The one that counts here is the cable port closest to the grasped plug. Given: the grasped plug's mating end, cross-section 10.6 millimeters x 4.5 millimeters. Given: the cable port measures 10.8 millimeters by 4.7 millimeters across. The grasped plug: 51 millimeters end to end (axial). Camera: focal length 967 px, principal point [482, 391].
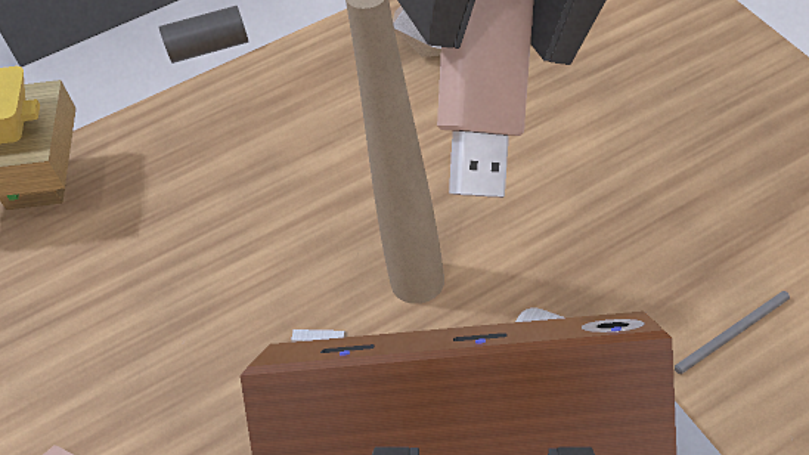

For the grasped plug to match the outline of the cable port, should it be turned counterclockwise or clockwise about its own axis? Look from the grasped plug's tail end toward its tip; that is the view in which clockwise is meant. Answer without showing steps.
clockwise
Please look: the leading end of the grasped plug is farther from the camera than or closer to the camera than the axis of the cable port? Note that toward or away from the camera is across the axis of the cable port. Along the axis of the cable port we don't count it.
closer
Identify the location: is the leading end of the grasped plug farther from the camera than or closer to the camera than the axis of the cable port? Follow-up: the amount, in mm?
closer, 2 mm
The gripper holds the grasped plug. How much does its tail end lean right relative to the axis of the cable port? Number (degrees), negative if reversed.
9
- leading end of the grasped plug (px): [476, 196]
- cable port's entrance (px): [480, 337]
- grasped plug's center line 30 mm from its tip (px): [487, 31]
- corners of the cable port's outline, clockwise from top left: [453, 337], [506, 332], [507, 337], [453, 341]
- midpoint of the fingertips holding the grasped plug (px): [484, 32]
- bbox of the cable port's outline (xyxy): [453, 332, 507, 341]
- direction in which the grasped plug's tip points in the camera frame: [-0.06, 0.98, 0.21]
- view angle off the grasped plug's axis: 89°
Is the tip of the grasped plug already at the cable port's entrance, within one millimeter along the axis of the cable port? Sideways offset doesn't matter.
no
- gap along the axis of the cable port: 28 mm
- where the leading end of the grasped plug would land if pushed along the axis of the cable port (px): [489, 338]
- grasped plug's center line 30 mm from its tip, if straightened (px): [462, 30]
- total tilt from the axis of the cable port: 9°
